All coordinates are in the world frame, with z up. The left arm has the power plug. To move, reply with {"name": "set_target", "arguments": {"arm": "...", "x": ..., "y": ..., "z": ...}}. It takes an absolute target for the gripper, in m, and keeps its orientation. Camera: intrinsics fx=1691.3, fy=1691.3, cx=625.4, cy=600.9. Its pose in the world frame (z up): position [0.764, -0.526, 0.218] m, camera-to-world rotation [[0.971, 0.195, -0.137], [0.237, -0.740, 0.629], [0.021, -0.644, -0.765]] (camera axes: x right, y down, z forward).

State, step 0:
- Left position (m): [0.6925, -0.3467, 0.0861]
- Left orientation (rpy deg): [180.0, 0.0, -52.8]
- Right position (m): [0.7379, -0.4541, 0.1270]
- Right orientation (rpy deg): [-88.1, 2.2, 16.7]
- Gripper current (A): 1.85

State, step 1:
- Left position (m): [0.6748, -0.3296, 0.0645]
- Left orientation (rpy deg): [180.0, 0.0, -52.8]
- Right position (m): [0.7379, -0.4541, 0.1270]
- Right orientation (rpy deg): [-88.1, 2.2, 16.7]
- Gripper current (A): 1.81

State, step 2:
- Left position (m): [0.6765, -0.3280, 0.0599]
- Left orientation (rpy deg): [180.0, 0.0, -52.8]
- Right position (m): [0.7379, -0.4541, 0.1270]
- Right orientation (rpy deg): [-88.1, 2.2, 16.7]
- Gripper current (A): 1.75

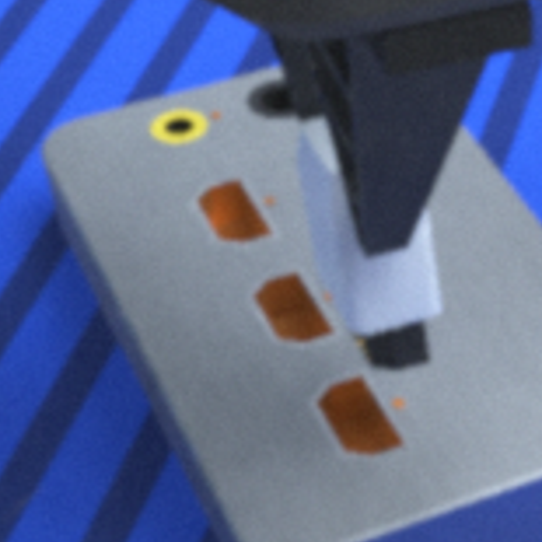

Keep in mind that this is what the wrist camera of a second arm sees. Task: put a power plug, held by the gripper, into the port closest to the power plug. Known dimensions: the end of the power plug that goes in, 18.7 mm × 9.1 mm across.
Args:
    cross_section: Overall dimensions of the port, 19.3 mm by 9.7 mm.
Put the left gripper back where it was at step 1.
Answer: {"name": "set_target", "arguments": {"arm": "left", "x": 0.6748, "y": -0.3296, "z": 0.0645}}
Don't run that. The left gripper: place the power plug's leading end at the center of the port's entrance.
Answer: {"name": "set_target", "arguments": {"arm": "left", "x": 0.6707, "y": -0.3308, "z": 0.0438}}
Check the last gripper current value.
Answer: 1.75 A
